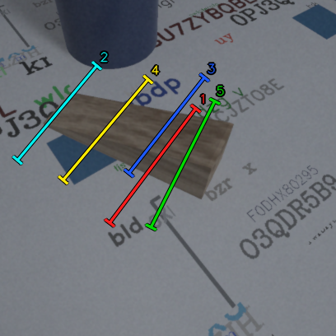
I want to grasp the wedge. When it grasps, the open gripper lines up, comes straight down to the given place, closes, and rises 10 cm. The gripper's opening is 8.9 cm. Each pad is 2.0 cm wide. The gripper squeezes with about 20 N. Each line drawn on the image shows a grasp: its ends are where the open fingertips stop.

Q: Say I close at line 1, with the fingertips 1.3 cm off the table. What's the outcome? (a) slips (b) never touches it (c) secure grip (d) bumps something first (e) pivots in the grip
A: c
